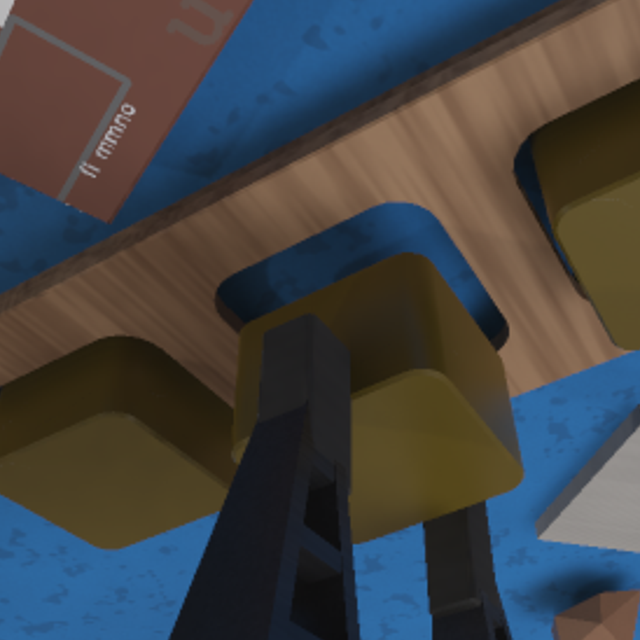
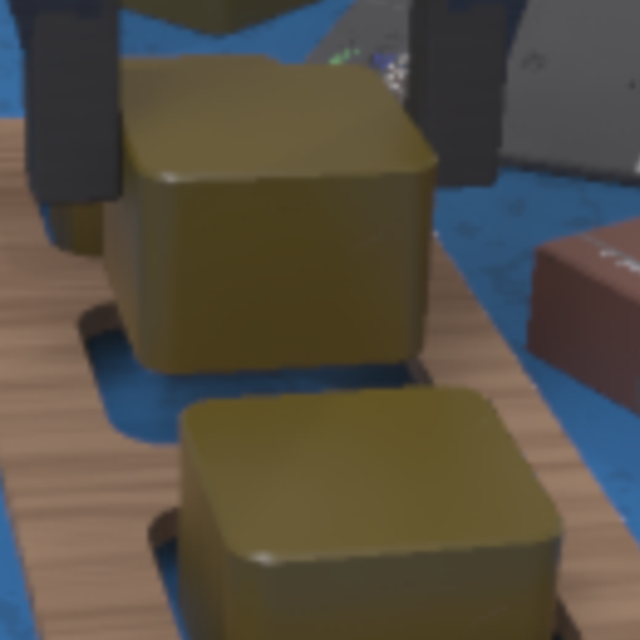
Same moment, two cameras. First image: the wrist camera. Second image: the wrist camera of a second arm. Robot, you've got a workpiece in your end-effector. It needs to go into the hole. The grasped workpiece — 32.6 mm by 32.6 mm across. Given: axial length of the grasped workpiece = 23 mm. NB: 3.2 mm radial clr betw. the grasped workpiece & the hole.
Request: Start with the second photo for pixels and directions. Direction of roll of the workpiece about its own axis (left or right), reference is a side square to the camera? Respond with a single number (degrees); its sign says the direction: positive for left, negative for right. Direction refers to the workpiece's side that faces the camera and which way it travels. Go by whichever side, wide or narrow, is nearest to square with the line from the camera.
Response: -12

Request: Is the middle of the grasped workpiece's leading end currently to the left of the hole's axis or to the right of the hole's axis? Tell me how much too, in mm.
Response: 0 mm

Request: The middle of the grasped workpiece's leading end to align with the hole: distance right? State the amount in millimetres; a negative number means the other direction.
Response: 0

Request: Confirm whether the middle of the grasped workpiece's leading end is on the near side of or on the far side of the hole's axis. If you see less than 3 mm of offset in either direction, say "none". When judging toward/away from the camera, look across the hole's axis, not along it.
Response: none
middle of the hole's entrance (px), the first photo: (367, 320)
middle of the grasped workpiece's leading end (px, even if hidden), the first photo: (376, 350)
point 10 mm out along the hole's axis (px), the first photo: (370, 366)
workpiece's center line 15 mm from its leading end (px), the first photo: (381, 426)
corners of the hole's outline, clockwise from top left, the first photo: (194, 292), (416, 185), (522, 344), (331, 421)
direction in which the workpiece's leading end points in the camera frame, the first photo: [-0.10, -0.77, 0.63]
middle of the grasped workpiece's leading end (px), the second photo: (260, 309)
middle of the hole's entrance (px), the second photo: (257, 362)
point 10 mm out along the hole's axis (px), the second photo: (259, 282)
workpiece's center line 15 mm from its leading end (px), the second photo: (263, 183)
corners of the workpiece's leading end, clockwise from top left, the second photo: (103, 259), (360, 247), (426, 361), (147, 378)
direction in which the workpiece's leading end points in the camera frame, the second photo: [-0.06, 0.80, 0.60]
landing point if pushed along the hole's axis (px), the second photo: (258, 367)
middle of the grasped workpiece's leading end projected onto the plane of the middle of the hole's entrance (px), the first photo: (374, 317)

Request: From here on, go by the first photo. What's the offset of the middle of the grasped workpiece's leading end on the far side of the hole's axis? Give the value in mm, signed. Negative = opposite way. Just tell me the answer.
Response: 0
